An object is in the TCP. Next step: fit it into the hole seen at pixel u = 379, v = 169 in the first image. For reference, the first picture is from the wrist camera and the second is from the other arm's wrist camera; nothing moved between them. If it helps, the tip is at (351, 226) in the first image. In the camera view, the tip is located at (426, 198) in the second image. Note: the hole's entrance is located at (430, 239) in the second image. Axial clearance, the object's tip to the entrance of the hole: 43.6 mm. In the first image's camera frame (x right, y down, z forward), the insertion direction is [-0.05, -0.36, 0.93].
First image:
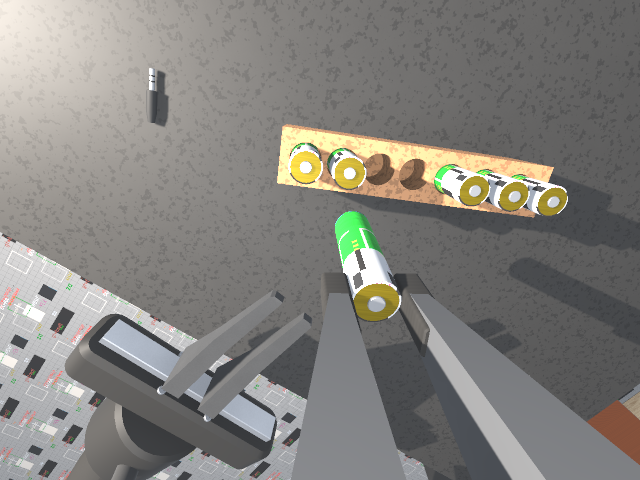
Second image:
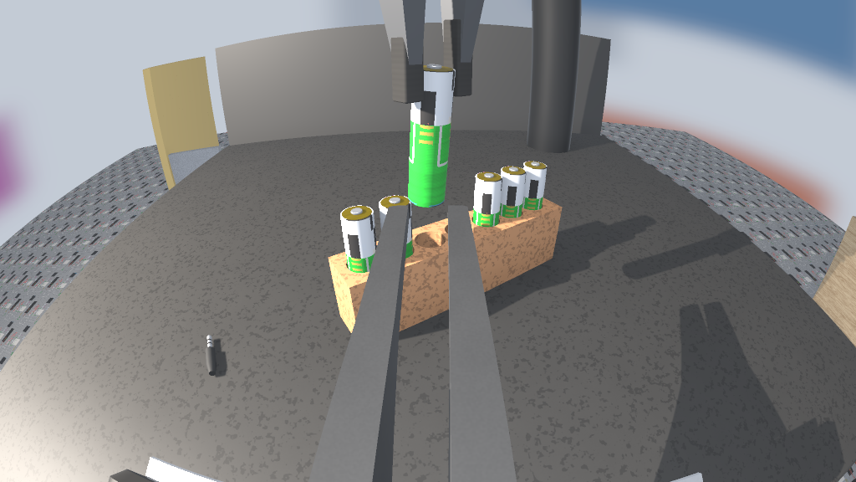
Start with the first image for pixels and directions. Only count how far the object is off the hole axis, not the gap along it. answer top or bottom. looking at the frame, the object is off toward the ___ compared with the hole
bottom
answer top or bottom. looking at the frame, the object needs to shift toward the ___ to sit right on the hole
top
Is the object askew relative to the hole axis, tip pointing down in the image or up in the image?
Up
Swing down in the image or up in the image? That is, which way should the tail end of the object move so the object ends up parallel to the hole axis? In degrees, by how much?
6° up
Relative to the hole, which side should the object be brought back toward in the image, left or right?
Right
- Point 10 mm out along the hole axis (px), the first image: (382, 172)
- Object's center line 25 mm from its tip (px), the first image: (359, 249)
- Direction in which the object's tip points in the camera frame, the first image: [-0.04, -0.45, 0.89]
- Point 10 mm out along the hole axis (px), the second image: (430, 225)
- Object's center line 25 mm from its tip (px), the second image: (429, 152)
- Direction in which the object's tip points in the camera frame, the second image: [-0.06, 0.81, 0.58]
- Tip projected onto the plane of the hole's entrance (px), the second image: (427, 269)
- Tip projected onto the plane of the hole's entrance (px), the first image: (342, 205)
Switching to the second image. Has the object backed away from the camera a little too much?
No
